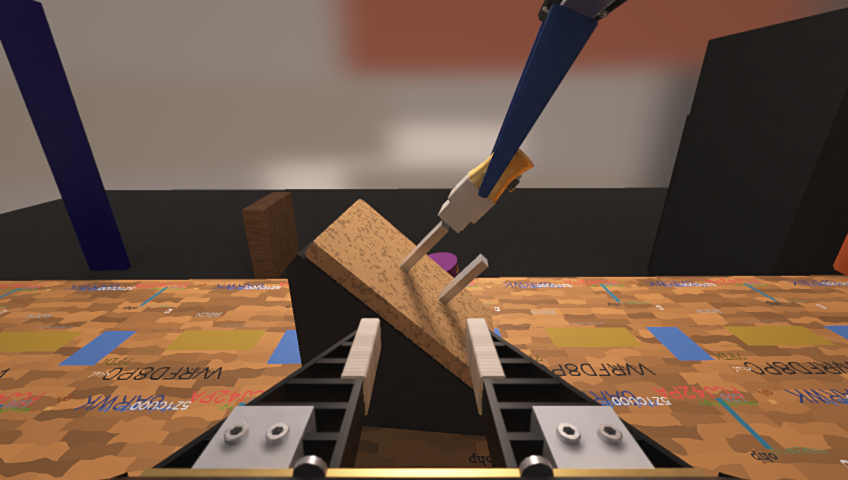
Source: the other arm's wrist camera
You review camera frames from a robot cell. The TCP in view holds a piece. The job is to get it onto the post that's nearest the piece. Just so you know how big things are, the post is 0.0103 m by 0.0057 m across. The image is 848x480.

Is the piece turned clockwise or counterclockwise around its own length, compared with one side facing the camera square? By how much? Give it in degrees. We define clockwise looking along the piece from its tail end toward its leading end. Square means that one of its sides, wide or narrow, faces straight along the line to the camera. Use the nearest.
Counterclockwise, 8°
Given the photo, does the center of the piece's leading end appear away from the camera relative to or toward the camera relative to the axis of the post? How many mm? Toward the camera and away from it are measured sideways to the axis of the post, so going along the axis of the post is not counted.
Hard to tell from this view: probably between 1 mm away and 12 mm away. I'd look again from closer, or from another side.
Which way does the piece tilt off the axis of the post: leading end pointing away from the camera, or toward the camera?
Away
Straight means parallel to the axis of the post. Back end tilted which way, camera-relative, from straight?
Toward the camera.
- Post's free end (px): (445, 225)
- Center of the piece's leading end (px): (450, 218)
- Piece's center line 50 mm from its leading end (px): (509, 160)
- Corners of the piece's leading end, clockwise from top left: (443, 204), (461, 221), (458, 234), (437, 215)
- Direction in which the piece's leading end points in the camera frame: [-0.64, 0.64, 0.42]
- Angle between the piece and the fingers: 19°
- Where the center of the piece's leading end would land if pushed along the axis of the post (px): (447, 221)
